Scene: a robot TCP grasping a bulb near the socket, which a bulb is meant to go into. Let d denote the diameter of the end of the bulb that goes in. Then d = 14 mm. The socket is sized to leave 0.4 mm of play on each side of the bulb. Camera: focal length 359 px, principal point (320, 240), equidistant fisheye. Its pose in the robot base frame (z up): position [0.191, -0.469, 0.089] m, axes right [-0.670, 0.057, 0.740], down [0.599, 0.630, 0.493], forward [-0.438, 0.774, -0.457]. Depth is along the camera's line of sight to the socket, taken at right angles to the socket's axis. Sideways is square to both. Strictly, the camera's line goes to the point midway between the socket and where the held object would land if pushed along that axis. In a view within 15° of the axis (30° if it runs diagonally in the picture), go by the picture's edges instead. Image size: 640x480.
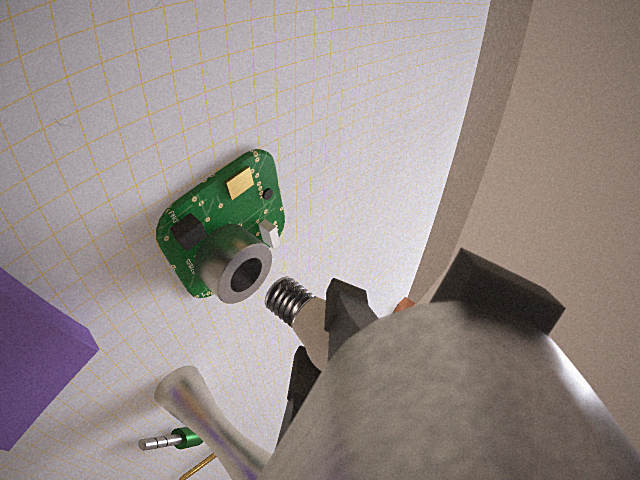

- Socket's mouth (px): (246, 275)
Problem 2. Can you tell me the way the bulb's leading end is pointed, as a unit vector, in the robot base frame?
[0.01, 0.01, -1.00]
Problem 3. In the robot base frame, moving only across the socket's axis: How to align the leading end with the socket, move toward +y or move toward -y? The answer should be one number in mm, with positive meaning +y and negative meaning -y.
-2.4
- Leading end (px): (278, 291)
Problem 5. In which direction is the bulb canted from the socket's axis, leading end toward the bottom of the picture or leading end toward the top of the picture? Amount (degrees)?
Down, 1°
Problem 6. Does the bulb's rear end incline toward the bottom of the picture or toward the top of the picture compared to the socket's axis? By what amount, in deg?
Up, 1°
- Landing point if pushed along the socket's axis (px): (255, 272)
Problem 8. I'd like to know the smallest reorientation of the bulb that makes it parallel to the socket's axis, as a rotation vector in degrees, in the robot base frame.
[-1, 1, 0]
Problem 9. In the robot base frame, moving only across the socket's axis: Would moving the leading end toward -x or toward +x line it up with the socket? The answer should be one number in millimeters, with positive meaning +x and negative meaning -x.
+3.5
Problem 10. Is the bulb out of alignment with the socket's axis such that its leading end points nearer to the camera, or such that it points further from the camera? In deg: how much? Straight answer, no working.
0°
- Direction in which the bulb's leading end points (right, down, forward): [-0.75, -0.48, 0.46]
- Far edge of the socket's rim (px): (254, 282)
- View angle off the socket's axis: 57°
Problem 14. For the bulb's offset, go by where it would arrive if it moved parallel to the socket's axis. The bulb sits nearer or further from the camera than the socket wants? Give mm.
Further, 3.3 mm.
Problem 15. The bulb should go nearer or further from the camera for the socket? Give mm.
Nearer, 3.3 mm.
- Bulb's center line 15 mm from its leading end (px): (309, 316)
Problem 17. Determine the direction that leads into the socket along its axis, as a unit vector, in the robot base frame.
[0.00, 0.00, -1.00]
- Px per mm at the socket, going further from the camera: 1.5
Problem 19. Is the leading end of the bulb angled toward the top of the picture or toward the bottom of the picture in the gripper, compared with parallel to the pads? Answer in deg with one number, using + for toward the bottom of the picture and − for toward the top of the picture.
+1
